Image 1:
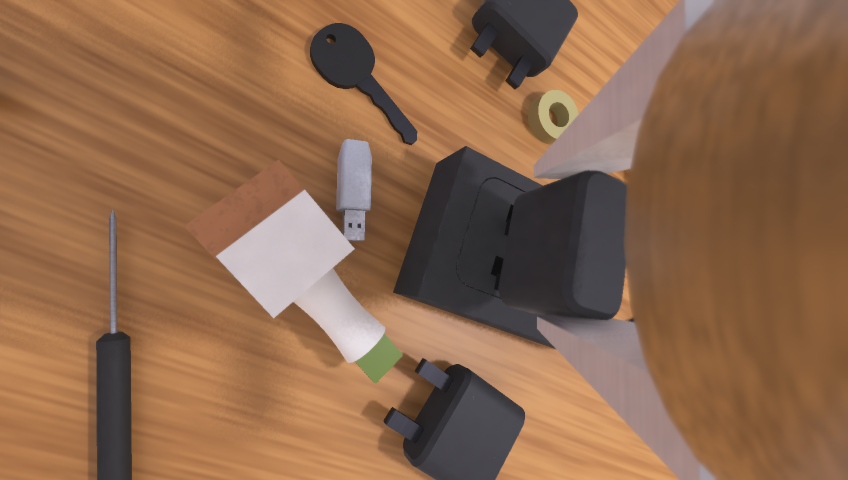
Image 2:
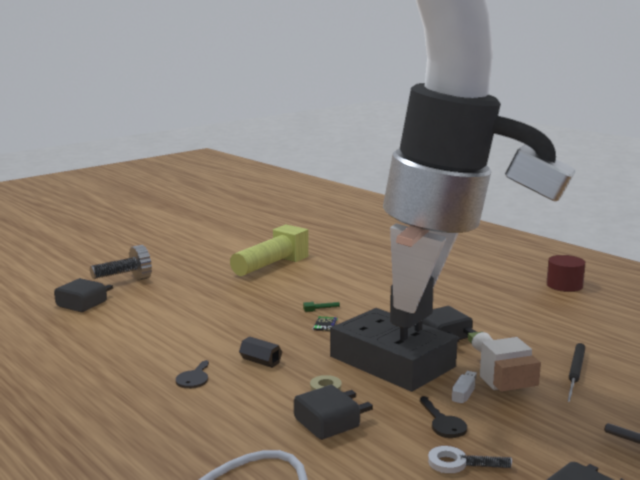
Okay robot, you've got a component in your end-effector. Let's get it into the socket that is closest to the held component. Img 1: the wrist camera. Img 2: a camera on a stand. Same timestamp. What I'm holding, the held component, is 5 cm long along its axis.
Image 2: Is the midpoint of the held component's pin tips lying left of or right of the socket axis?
Right
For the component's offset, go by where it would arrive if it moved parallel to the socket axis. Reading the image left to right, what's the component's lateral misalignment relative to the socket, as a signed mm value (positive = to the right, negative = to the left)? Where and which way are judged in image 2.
+3 mm
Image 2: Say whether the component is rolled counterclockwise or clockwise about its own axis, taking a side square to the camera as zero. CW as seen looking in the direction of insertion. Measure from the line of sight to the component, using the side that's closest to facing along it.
Clockwise
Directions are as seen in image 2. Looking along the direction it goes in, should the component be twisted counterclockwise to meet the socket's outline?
No.
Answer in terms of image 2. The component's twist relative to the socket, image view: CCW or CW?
CCW
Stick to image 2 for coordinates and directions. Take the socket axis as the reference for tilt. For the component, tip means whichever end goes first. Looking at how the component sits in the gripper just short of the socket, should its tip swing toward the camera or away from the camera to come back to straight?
Its tip should swing 2° toward the camera.
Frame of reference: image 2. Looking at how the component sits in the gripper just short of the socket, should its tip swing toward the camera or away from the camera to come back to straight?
Its tip should swing 2° toward the camera.
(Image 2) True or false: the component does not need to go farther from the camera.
True
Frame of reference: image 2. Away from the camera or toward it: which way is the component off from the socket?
away
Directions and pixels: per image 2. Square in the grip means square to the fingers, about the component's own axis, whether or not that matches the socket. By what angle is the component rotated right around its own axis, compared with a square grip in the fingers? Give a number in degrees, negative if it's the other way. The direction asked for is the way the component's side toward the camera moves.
-17
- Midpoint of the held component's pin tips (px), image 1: (504, 255)
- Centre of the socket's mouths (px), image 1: (506, 240)
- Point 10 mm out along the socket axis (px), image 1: (521, 239)
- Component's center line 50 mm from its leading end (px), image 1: (603, 242)
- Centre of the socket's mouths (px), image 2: (407, 338)
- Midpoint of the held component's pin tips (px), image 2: (411, 335)
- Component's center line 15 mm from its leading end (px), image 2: (411, 319)
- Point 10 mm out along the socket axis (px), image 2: (407, 327)
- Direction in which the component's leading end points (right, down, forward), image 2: [0.02, 0.94, 0.35]
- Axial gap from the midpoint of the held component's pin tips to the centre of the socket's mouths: 1 mm
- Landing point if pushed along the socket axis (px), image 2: (411, 335)
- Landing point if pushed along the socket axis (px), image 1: (503, 255)
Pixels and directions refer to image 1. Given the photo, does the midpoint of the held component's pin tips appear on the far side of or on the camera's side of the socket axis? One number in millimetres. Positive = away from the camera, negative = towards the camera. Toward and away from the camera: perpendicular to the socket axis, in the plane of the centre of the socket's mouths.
-2
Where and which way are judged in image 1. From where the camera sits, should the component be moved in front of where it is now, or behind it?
behind
